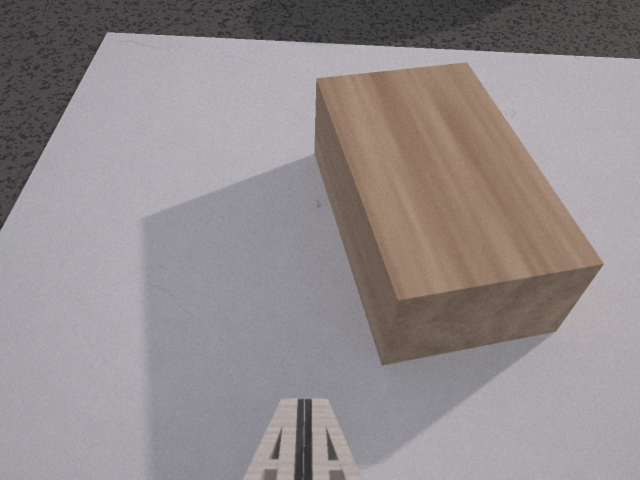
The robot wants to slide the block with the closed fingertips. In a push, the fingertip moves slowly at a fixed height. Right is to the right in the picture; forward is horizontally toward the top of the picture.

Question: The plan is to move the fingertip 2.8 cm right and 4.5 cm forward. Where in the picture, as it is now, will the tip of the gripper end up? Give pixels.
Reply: (410, 272)

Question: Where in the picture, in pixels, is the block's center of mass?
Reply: (429, 197)

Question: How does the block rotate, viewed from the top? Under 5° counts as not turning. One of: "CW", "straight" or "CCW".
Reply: CCW
